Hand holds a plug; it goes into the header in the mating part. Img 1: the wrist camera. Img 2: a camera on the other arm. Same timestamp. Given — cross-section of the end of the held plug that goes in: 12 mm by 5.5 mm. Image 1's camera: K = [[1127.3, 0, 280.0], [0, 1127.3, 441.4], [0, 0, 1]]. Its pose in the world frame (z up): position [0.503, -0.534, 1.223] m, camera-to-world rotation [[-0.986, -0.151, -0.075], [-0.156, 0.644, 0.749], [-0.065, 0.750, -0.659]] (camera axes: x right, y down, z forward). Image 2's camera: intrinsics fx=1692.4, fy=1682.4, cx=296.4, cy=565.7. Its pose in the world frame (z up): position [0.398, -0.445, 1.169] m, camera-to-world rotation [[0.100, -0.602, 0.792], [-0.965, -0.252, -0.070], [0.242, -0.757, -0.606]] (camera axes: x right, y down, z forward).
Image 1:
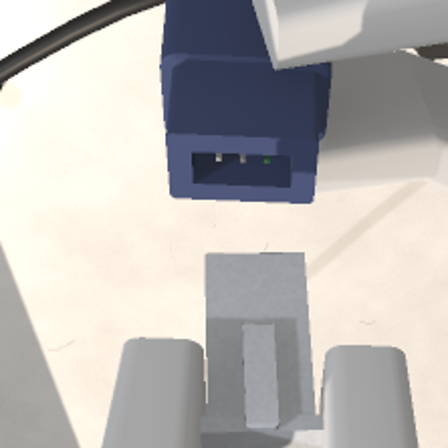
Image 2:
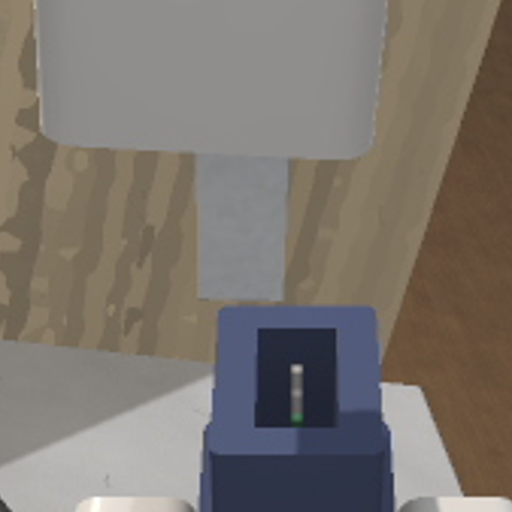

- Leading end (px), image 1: [254, 265]
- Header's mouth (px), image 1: [242, 170]
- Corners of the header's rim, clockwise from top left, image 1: [191, 151], [293, 156], [290, 187], [193, 183]
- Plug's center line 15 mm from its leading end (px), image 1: [258, 368]
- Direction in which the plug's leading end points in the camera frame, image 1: [-0.05, -0.87, 0.48]
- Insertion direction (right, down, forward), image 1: [0.02, -0.89, 0.46]
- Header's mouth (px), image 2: [296, 375]
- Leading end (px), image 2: [241, 249]
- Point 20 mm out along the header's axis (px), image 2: [296, 121]
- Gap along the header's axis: 11.7 mm
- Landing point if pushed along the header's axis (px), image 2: [245, 391]
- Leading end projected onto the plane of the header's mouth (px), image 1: [257, 190]
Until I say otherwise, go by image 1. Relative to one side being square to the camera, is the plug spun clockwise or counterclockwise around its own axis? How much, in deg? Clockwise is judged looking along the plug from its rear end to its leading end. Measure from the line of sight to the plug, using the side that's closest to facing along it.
2 deg clockwise
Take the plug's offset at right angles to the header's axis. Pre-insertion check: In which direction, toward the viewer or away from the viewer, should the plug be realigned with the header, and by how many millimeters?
Toward the viewer, 3.6 mm
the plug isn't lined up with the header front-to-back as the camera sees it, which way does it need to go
forward, toward the camera
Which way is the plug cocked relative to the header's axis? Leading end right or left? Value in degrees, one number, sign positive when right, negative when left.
-4
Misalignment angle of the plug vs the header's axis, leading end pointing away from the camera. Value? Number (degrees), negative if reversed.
2
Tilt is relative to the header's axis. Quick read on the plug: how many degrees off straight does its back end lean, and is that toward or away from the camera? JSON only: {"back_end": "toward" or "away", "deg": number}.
{"back_end": "toward", "deg": 2}
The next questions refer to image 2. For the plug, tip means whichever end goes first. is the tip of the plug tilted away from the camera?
yes
